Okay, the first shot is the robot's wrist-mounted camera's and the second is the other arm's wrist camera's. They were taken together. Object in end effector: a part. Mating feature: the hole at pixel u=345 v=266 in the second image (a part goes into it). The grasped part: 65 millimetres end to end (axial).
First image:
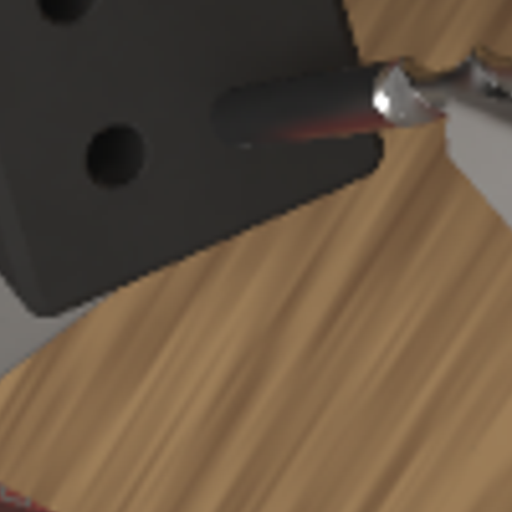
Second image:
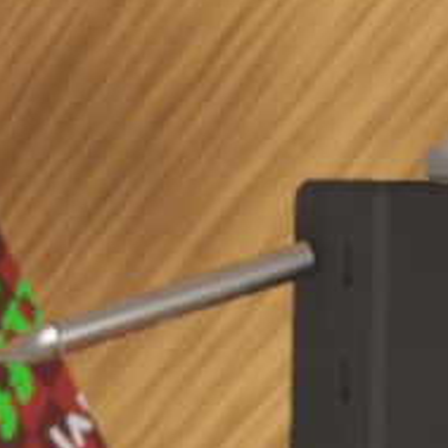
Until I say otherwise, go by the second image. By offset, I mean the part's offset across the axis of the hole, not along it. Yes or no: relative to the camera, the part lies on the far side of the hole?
Yes
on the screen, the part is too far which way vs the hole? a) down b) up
b
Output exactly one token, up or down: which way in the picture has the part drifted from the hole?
up
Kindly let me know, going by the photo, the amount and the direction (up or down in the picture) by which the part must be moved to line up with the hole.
Down, 1.1 mm
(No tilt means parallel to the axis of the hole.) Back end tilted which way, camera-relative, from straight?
Away from the camera.
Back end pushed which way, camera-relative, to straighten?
Toward the camera.
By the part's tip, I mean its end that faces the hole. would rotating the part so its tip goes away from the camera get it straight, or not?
yes
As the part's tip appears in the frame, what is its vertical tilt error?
Tip tilted up
